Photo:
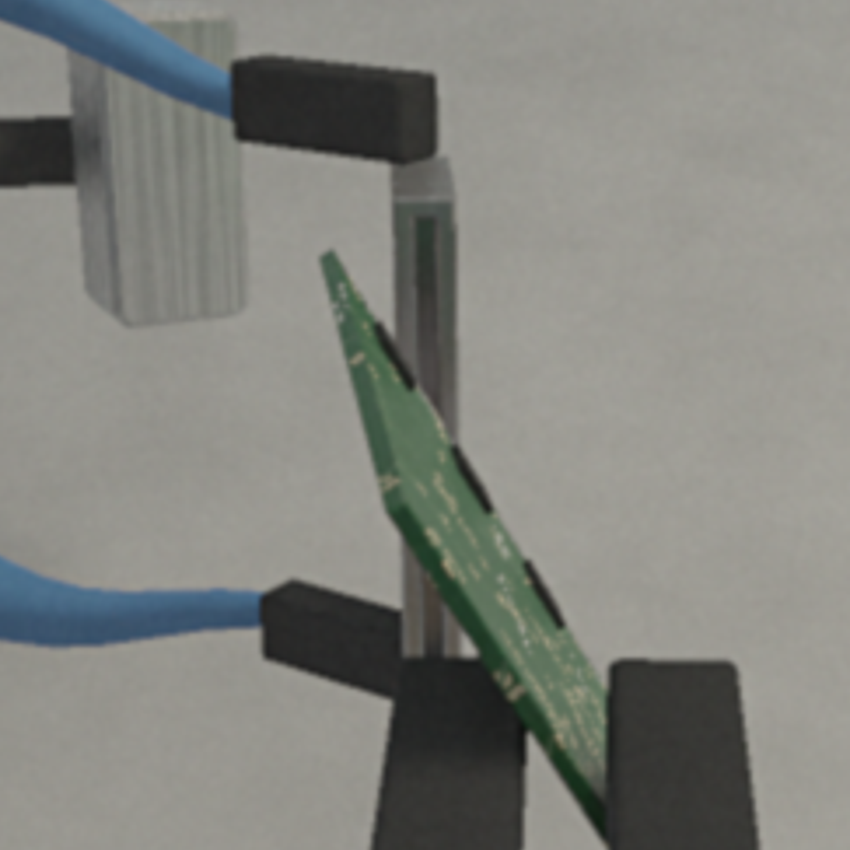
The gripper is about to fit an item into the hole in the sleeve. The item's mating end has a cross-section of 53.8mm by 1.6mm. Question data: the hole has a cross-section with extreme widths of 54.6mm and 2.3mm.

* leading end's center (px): (466, 477)
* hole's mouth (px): (430, 460)
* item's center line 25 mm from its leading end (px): (506, 581)
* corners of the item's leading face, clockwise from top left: (322, 262), (336, 254), (596, 669), (583, 677)
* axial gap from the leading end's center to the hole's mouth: 23.2 mm
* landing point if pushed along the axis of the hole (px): (456, 405)
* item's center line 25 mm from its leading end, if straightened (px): (481, 575)

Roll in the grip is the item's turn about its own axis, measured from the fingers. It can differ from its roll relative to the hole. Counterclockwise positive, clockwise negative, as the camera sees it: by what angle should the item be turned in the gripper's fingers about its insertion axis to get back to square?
-29°

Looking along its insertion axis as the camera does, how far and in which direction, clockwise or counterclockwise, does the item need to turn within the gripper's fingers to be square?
It needs to turn 29° clockwise in the fingers.

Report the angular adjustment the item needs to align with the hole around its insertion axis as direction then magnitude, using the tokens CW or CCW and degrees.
CW 29

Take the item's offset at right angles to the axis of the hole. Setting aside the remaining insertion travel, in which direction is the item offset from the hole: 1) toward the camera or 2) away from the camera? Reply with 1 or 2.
1

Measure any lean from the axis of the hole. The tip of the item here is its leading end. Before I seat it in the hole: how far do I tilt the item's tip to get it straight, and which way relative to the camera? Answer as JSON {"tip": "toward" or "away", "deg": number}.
{"tip": "away", "deg": 2}

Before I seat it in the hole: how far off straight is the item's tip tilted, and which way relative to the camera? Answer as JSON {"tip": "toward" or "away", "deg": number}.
{"tip": "toward", "deg": 2}

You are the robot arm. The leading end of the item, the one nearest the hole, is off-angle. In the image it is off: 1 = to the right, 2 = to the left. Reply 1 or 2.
2
